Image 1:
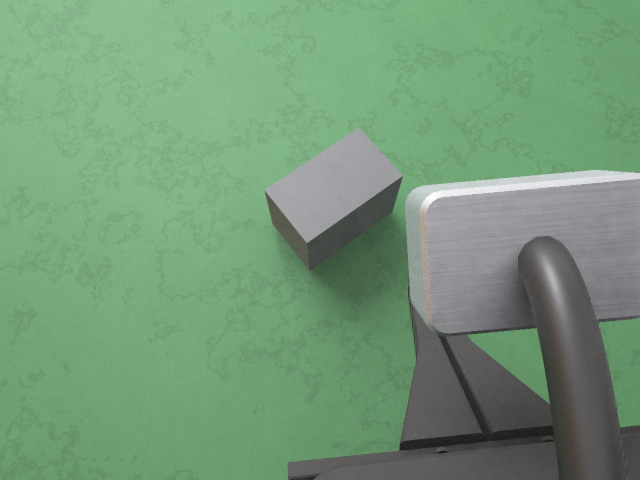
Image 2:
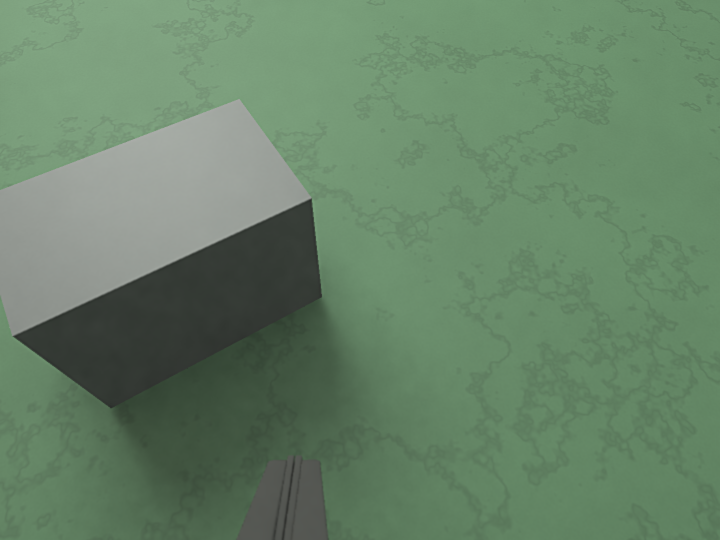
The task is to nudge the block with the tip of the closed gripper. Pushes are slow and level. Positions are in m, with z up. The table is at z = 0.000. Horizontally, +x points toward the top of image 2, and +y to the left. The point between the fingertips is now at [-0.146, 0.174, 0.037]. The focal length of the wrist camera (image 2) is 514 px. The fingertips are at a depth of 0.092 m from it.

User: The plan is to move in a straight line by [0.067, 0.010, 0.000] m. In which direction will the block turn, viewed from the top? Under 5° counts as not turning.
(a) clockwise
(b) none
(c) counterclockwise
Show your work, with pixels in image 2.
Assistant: The push goes from [296, 479] to [272, 189].
In image 2, it goes mostly up.
The center of mass is at [174, 256]. Projected to the push's height, it's at [156, 224].
The push's line passes right of the center of mass.
Pushing up, right of the center of mass, turns it counterclockwise.
Answer: c
